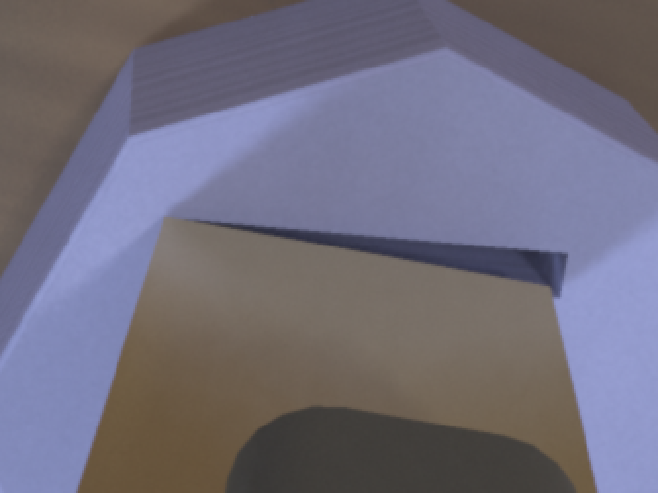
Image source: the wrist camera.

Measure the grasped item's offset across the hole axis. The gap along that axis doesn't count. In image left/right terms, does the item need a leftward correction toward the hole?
No

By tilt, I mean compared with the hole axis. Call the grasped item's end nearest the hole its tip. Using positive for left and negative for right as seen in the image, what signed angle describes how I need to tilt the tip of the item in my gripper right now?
7°

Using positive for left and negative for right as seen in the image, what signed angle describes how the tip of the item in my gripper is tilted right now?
-7°

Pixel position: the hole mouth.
(376, 259)

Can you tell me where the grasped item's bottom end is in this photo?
(353, 271)

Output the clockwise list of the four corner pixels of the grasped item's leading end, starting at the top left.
(164, 215), (550, 285), (540, 327), (156, 257)

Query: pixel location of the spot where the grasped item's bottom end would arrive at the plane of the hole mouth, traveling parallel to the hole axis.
(351, 261)
